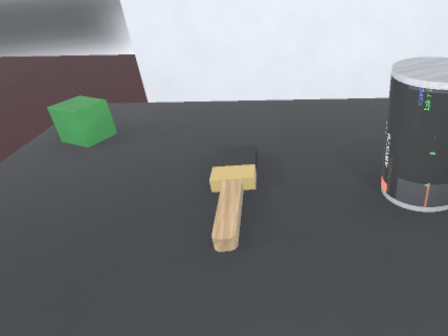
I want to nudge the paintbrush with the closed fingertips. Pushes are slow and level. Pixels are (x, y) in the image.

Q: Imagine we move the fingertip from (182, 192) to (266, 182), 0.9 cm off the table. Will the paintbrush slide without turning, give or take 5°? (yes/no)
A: no
